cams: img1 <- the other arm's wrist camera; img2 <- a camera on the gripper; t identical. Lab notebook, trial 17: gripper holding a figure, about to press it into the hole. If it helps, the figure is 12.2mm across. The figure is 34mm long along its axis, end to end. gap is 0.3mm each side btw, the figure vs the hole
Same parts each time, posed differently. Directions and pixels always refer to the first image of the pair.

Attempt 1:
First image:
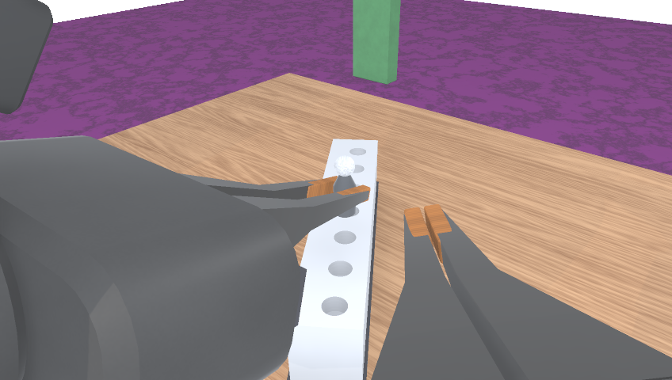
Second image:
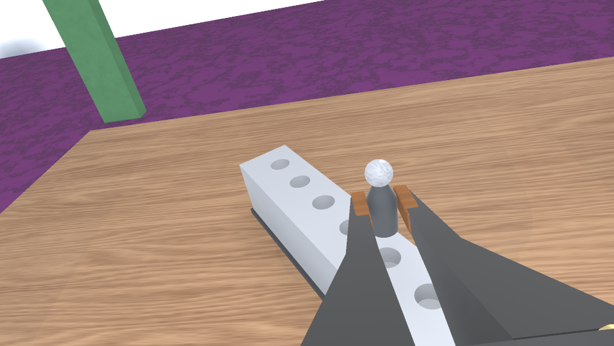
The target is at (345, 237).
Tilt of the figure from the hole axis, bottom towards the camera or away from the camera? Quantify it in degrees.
0 degrees
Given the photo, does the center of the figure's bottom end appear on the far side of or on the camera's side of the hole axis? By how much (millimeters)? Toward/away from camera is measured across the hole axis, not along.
camera's side, 0.3 mm

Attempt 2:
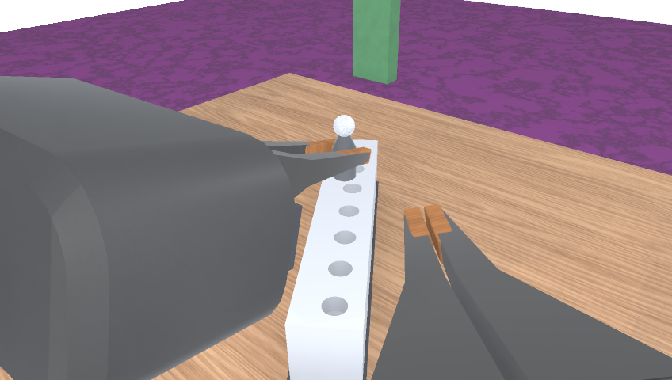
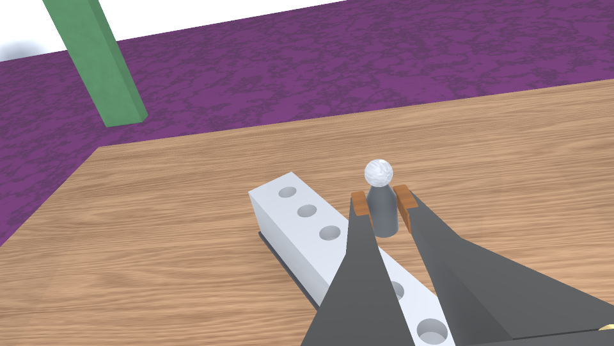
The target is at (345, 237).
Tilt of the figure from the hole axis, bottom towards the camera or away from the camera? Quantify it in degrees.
0 degrees
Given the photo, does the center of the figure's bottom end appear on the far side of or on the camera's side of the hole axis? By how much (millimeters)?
far side, 0.1 mm

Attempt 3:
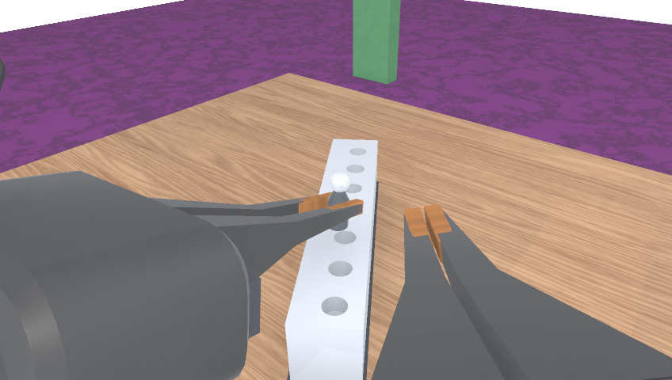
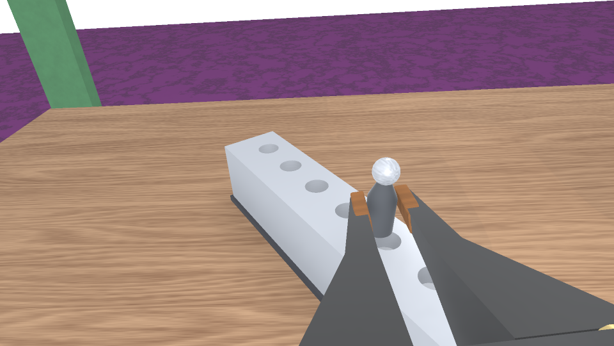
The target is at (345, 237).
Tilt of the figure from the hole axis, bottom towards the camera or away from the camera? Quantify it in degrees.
away, 3 degrees
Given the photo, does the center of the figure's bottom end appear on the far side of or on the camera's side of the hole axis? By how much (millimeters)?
far side, 1.5 mm

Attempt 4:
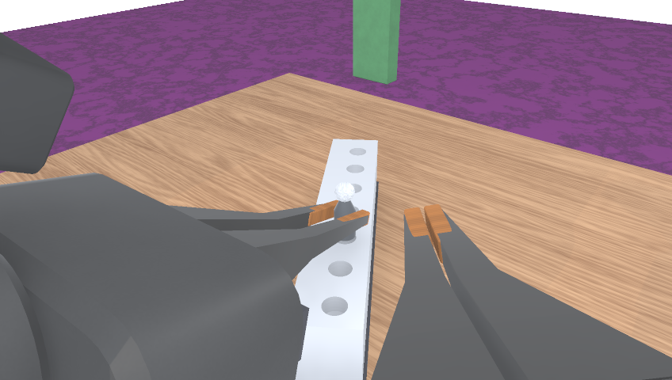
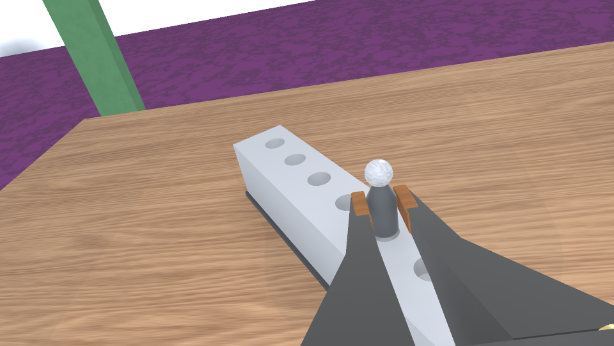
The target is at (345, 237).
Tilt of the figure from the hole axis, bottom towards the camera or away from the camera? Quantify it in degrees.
0 degrees
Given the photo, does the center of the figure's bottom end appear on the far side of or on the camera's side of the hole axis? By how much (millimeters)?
0.0 mm

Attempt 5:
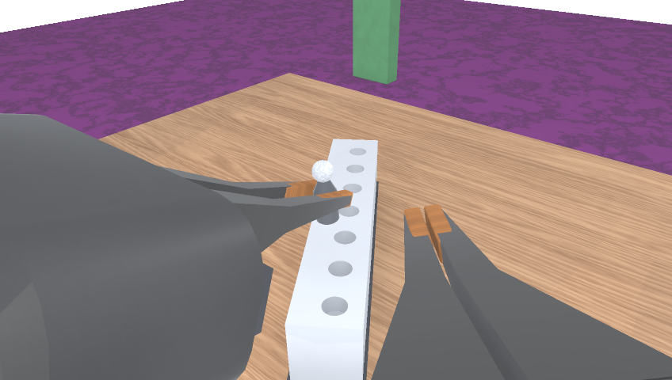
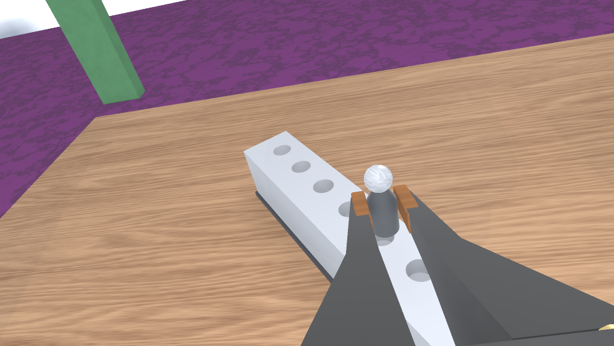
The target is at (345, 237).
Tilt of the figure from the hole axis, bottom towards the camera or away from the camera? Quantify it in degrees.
away, 3 degrees
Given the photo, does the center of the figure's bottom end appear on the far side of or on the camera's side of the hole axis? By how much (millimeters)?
camera's side, 14.1 mm
